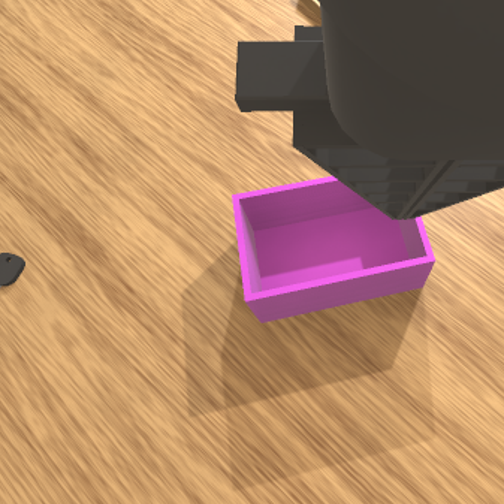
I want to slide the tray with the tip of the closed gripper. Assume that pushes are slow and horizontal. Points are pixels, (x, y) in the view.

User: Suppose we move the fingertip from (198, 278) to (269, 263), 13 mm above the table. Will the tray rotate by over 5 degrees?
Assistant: No.
